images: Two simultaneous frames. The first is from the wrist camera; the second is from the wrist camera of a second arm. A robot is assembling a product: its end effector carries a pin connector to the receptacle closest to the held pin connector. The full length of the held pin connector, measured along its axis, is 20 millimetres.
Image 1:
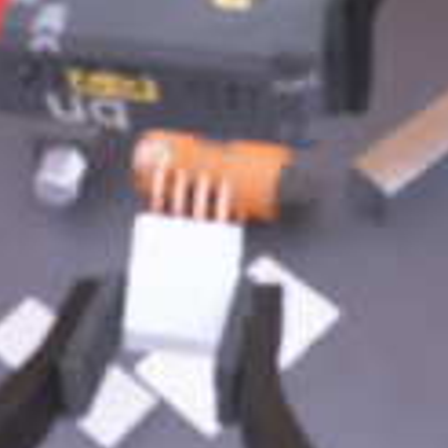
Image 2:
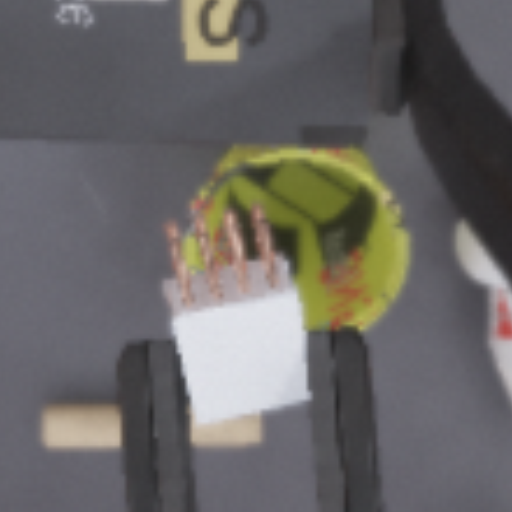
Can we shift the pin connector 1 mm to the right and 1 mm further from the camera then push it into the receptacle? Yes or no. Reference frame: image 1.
No. That move goes the wrong way. Swing the pin connector's tail end 8° to the left, pivoting on its tip. Turn it 14° anticlockwise, as seen from its tail end. Shift the pin connector 1 mm to the right and 1 mm nearer to the camera. Then push it straight in.
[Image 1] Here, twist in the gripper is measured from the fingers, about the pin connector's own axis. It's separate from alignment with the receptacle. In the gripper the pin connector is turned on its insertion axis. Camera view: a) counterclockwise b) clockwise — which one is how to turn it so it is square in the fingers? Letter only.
a
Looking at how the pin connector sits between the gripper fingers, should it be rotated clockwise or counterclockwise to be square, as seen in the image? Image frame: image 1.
Counterclockwise
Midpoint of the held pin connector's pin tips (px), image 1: [192, 178]
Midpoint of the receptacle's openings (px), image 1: [222, 96]
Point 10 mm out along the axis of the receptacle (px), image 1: [203, 165]
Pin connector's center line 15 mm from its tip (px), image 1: [180, 299]
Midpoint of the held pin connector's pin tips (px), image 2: [216, 222]
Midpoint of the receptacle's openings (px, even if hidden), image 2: [226, 113]
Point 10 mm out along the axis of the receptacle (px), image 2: [228, 215]
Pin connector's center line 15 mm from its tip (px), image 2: [242, 351]
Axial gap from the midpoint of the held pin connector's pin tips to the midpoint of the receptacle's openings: 11 mm
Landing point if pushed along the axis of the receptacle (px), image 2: [212, 107]
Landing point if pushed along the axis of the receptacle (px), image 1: [213, 99]
